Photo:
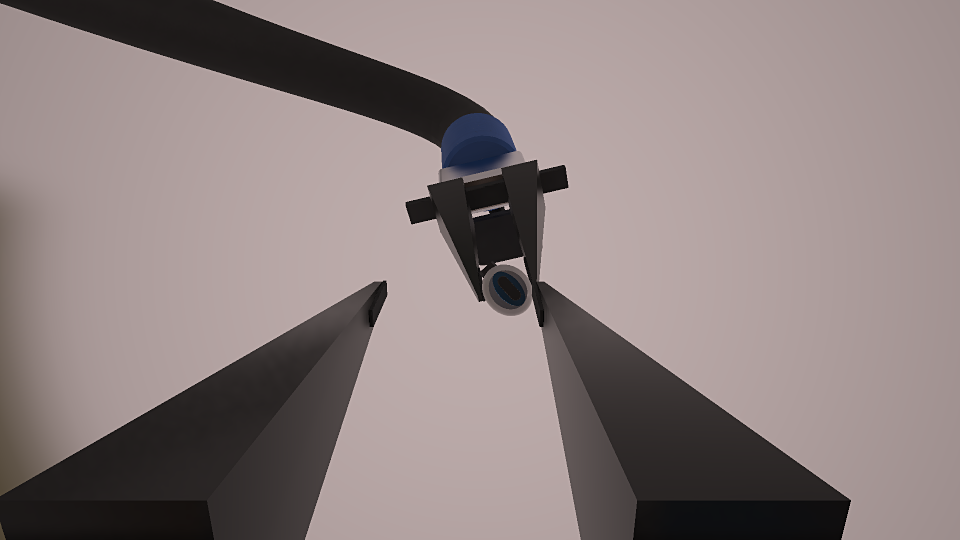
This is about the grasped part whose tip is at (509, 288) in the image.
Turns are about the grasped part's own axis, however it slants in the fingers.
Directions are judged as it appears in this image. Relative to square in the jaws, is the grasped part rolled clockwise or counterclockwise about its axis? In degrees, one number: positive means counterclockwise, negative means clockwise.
29.7
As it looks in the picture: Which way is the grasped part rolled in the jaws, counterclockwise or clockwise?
counterclockwise
